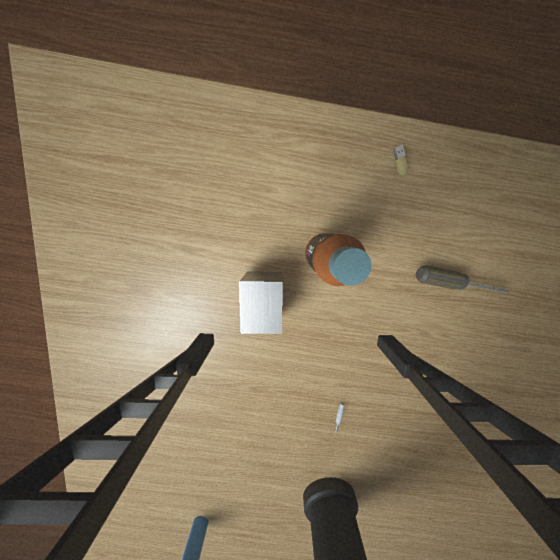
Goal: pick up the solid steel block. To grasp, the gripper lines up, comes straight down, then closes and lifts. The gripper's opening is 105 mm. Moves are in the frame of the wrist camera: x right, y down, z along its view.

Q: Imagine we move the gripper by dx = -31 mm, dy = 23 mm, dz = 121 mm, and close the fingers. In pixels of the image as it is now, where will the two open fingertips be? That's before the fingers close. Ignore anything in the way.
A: [221, 329] and [305, 329]

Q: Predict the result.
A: The fingers miss it, and close on air.

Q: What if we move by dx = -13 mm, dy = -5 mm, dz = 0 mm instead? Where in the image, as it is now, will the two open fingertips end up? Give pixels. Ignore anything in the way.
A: [194, 330] and [357, 332]

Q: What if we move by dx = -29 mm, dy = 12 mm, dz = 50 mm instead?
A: [199, 335] and [317, 336]

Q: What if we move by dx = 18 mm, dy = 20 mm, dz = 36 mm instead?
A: [250, 350] and [377, 351]

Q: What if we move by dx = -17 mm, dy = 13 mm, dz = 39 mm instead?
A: [208, 340] and [334, 342]
